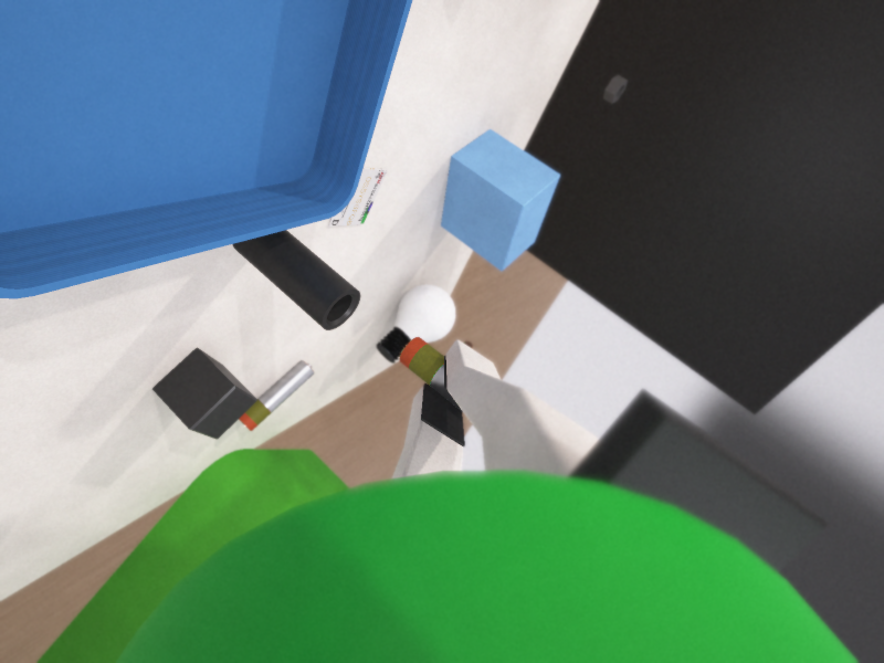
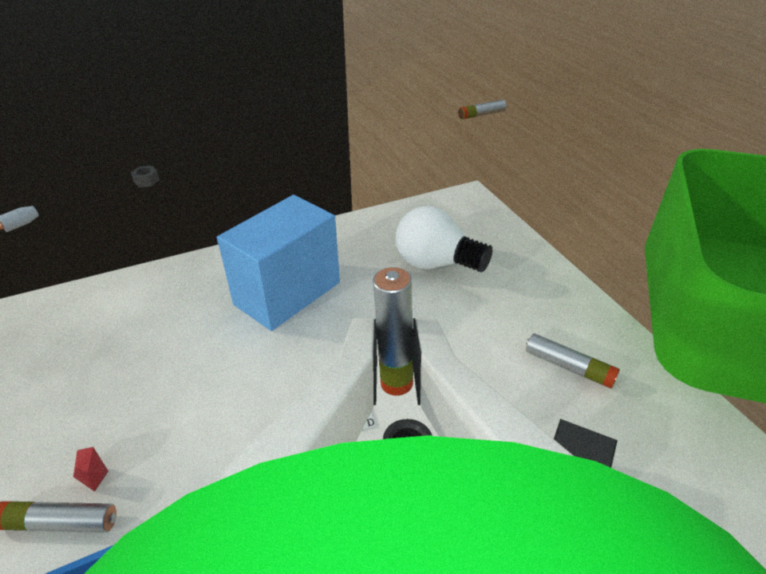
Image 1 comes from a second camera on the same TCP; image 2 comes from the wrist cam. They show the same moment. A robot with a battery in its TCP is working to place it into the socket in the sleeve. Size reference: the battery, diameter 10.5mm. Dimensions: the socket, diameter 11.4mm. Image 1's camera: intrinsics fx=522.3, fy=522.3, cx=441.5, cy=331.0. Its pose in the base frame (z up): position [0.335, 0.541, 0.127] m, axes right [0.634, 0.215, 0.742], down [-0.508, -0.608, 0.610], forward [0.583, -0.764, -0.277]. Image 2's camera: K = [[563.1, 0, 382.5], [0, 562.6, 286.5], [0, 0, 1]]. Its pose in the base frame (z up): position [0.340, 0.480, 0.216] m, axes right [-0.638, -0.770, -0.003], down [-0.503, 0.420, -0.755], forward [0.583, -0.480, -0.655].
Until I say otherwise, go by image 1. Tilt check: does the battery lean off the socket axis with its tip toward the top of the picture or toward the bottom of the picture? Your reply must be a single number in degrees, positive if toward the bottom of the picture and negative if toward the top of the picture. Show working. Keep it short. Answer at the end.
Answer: Tip at (408, 348)
10 mm back along its center line: (431, 366)
If it were straight, that would be at (431, 367)
The difference has a component of 1.2 px toward the top of the picture
At about 3.07 px/mm, that's 1.2 / 3.07 = 0.4 mm
Its back end leans asin(0.4 / 10) = 2° that way, so its tip points toward the bottom of the picture
Final answer: 2
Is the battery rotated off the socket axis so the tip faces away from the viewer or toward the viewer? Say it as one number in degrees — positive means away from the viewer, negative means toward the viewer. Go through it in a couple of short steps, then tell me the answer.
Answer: If it were straight, the battery would be seen about 72° from end-on
It's seen about 72° from end-on
Its back end leans 72 - 72 = 0°
Final answer: 0
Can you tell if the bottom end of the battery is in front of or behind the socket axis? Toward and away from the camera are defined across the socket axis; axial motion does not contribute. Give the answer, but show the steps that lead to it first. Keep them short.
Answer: Image 1: tip at (408, 348), socket at (341, 310)
Image 2: tip at (396, 383), socket at (408, 439)
Let g be the gap along the axis, d the offset away from image 1's camera, and s the offset downward in image 1
s ≈ -4.8 mm
In image 1 it looks 24.8 mm out along the axis: 0.9 g + 0.44 d + 0.01 s = 24.8
In image 2 it looks 17.2 mm out along the axis: 0.56 g + 0.81 d - 0.2 s = 17.2
Solving: g = 26.9 mm, d = 1.5 mm
Final answer: Behind
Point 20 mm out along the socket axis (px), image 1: (383, 346)
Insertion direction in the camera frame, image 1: [-0.74, -0.61, 0.28]
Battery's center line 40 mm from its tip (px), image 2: (392, 289)
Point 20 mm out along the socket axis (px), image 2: (409, 404)
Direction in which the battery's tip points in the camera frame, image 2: [0.04, 0.75, 0.65]
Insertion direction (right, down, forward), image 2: [0.00, 0.76, 0.66]
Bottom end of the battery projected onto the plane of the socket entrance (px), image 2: (395, 432)
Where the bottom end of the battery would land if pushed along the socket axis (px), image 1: (352, 300)
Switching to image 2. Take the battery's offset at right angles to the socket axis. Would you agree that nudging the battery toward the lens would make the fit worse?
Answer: No
